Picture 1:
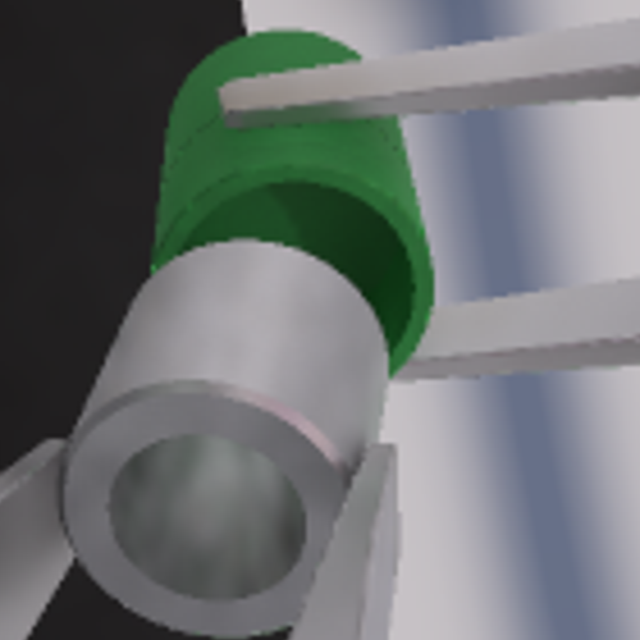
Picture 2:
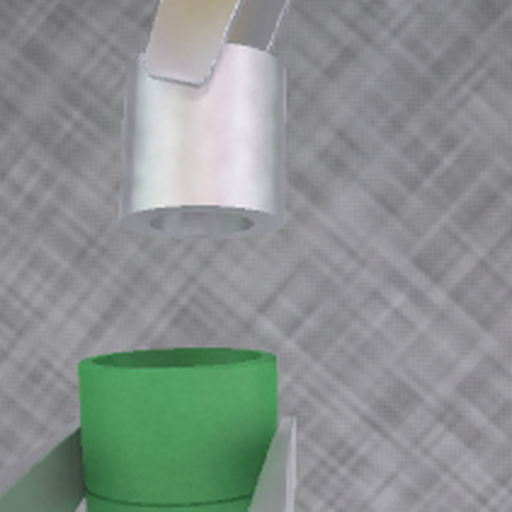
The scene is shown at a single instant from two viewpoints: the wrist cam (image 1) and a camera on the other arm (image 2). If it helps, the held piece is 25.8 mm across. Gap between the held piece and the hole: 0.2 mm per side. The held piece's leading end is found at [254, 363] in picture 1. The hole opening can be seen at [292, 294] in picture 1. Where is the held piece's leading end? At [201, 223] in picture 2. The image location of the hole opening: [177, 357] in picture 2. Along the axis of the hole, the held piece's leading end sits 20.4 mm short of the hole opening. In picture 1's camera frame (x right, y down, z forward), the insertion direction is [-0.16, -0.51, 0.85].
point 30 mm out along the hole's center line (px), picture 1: [302, 442]
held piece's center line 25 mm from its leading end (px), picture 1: [208, 513]
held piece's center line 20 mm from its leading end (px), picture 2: [205, 103]
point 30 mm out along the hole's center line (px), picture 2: [175, 161]
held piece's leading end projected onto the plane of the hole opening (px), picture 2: [203, 354]
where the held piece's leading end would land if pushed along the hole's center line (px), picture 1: [252, 269]
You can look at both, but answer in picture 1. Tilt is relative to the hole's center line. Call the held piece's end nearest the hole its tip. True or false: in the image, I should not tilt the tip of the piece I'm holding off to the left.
False
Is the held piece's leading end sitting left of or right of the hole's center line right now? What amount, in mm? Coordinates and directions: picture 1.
left, 4 mm
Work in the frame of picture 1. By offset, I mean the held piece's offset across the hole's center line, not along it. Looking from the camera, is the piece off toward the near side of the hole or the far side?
Near side
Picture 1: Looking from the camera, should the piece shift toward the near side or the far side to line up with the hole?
Far side
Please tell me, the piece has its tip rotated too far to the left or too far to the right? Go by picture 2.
Too far to the left.
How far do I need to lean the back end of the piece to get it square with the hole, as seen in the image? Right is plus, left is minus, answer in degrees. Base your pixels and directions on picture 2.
-1.5°
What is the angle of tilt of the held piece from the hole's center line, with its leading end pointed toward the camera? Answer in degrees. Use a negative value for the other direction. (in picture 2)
9.3
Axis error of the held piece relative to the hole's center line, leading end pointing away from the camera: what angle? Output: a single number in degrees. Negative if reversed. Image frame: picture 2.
-9.3
